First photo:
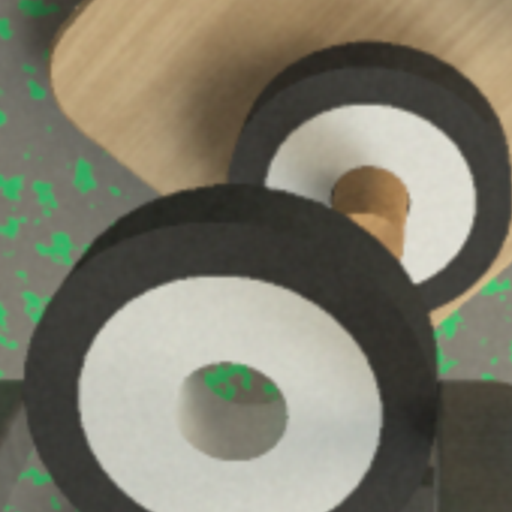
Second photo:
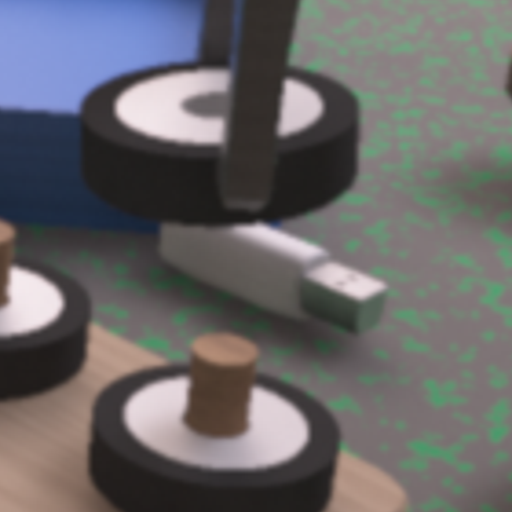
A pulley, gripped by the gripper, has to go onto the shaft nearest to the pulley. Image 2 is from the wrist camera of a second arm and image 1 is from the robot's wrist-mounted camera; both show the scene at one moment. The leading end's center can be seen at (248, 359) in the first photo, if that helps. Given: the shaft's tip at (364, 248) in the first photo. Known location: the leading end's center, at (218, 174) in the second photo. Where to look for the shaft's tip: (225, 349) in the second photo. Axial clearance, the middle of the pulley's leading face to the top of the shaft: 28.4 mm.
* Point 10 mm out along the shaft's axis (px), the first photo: (357, 295)
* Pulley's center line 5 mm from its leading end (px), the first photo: (239, 387)
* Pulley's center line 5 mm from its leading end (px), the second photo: (218, 137)
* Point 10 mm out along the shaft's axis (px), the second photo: (233, 282)
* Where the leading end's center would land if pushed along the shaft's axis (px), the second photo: (194, 375)
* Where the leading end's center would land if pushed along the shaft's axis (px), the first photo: (286, 211)

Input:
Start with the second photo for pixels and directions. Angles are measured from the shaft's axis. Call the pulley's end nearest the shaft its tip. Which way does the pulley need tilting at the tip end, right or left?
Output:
Left

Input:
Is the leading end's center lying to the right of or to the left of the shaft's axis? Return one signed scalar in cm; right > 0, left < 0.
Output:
-0.36

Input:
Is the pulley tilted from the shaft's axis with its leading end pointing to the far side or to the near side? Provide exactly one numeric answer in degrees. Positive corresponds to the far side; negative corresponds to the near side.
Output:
1

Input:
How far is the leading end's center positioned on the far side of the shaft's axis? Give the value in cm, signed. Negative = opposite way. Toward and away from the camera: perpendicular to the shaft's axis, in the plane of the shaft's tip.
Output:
-0.88

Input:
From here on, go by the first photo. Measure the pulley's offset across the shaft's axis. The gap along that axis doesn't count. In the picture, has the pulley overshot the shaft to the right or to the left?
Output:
It has overshot to the left.

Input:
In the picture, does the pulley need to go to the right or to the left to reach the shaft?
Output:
It needs to go to the right.

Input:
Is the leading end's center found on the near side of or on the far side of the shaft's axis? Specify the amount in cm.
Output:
Near side, 0.27 cm

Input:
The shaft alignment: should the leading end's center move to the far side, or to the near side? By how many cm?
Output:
Far side, 0.27 cm

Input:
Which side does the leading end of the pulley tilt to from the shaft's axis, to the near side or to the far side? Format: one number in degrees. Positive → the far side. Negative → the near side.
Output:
6

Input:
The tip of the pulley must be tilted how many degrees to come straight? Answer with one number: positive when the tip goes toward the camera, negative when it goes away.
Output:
+6°
